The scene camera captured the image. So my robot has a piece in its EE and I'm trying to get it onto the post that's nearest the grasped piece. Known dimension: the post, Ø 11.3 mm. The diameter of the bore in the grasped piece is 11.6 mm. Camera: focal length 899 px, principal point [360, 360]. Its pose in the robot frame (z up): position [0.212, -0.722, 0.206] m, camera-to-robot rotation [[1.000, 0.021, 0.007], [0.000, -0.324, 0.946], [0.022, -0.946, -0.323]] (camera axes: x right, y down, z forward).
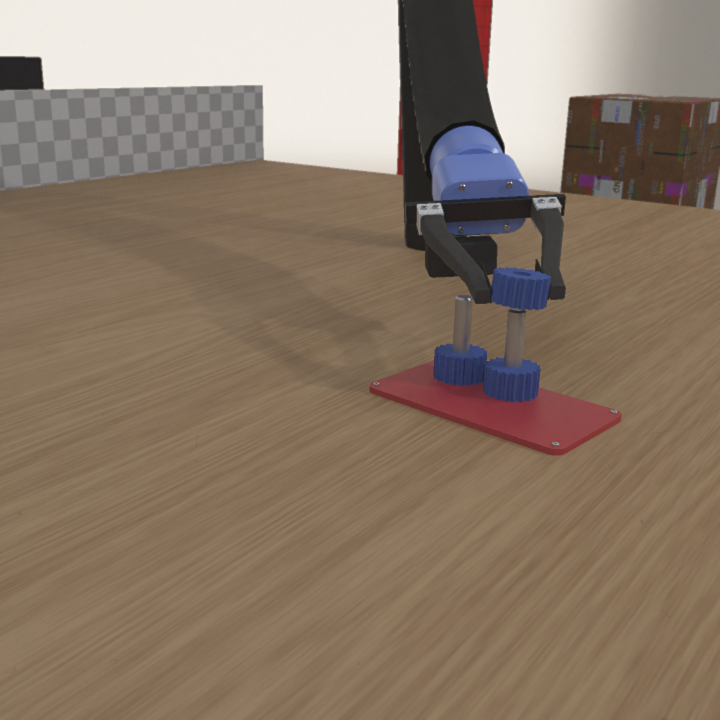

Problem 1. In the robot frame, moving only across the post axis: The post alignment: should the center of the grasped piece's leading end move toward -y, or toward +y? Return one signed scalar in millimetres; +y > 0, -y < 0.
2

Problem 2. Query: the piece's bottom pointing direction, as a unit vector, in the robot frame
[-0.07, -0.03, -1.00]

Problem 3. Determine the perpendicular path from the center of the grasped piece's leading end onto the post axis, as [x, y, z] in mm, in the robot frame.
[0.4, 1.8, 0.0]

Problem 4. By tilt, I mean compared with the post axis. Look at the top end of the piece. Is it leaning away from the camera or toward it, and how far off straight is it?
Away from the camera, 2 degrees

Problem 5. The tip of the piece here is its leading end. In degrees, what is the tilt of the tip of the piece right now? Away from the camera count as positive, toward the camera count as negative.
-2°

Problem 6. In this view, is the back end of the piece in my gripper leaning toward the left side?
No

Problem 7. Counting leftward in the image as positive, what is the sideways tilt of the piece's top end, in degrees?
-4°

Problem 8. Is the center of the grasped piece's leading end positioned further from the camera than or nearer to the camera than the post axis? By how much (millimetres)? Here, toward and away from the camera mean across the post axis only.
Hard to tell from this view: somewhere between 11 mm nearer and 0 mm. A closer look or another angle would help.
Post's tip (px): [517, 308]
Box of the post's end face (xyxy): [510, 306, 524, 310]
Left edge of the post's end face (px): [510, 308]
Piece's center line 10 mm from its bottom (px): [520, 286]
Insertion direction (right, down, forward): [-0.02, 0.95, 0.32]
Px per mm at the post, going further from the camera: 0.4
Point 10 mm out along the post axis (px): [518, 293]
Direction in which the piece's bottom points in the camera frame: [-0.10, 0.95, 0.30]
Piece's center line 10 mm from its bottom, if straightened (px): [519, 287]
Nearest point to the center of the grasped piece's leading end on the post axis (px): [517, 302]
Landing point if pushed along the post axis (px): [517, 309]
